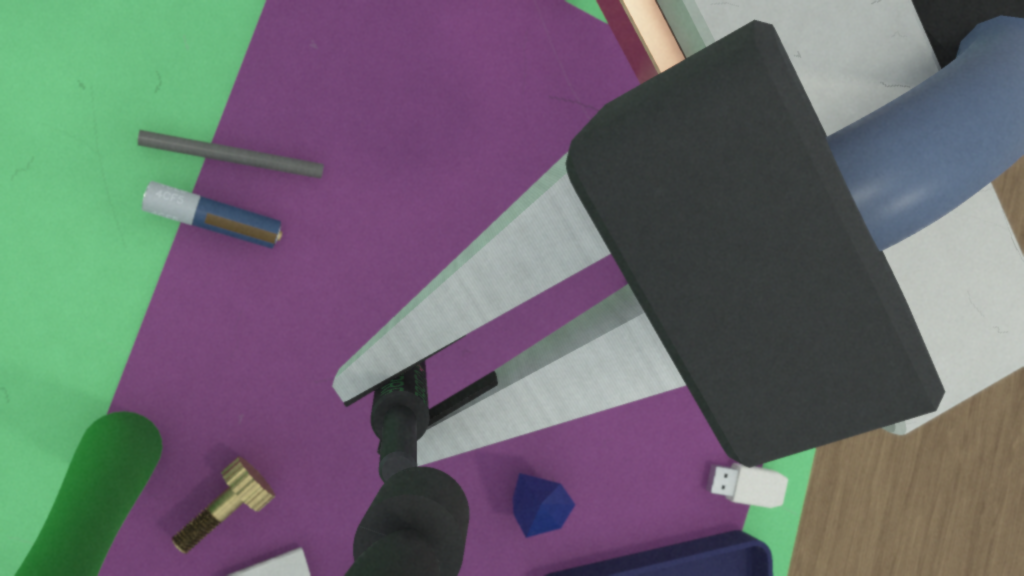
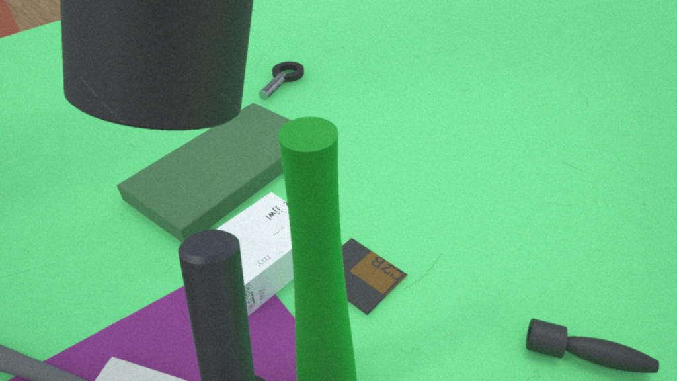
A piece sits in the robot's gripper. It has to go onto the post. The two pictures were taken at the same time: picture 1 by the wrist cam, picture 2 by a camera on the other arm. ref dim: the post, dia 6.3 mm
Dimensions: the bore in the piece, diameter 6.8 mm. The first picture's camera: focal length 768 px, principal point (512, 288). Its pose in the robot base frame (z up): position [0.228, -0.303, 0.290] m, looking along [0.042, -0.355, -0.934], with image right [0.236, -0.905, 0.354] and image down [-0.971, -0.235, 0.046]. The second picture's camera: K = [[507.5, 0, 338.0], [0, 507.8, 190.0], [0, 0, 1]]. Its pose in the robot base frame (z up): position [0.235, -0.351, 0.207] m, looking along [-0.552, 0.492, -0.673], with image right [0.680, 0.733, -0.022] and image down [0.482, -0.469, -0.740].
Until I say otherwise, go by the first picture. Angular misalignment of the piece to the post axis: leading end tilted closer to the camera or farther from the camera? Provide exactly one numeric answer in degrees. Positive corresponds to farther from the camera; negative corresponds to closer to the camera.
9

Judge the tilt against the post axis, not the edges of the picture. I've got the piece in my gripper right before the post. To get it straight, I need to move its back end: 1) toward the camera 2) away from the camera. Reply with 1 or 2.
2

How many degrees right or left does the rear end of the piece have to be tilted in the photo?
7° right.

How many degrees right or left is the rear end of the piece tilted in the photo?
7° left.
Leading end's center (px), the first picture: (421, 513)
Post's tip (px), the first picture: (397, 470)
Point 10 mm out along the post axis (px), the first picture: (396, 498)
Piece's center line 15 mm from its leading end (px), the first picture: (407, 552)
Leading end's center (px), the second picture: (157, 101)
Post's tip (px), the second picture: (208, 242)
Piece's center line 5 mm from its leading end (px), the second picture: (159, 41)
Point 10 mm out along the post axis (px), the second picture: (195, 154)
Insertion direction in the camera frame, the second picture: [0.01, 0.89, 0.46]
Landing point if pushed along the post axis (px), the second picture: (185, 260)
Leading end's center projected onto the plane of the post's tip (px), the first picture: (420, 468)

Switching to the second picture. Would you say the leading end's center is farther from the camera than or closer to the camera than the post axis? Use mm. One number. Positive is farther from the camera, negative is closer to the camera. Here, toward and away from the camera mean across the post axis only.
-3

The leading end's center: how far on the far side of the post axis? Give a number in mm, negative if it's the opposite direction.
-3
